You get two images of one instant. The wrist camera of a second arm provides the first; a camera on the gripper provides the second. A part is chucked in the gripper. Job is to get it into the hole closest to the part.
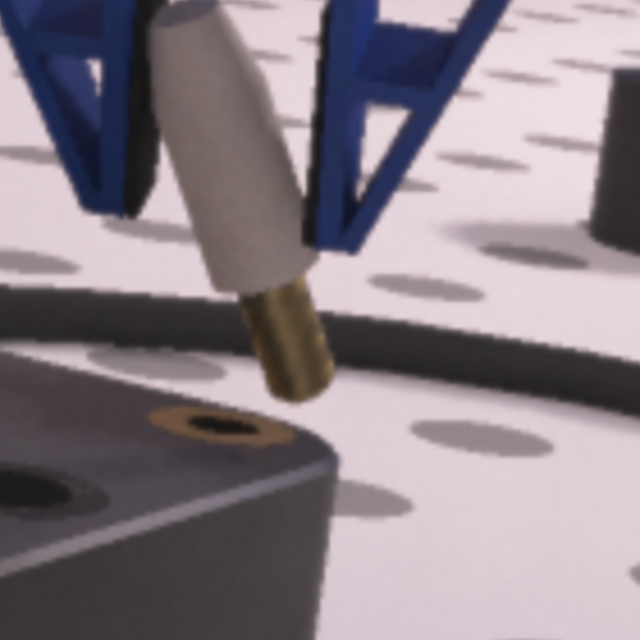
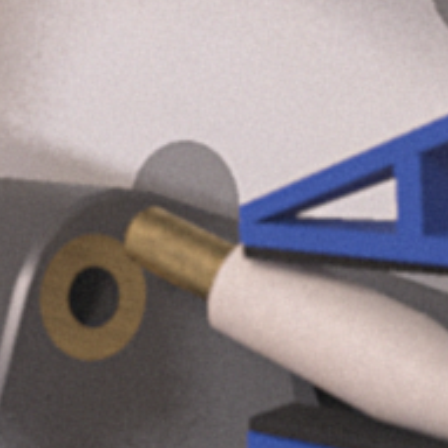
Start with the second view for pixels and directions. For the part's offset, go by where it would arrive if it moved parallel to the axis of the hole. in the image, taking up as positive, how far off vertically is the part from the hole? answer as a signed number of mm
+6.8 mm
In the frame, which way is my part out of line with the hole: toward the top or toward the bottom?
top
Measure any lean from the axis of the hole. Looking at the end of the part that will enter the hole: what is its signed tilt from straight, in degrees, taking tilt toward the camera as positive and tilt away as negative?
22°
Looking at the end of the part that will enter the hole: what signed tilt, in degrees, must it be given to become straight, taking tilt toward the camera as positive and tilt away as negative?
-22°
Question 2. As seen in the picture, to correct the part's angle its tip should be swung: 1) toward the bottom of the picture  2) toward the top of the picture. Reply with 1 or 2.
1
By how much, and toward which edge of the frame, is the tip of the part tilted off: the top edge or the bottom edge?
16° toward the top edge
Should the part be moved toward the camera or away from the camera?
toward the camera
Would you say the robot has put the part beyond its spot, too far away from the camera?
Yes
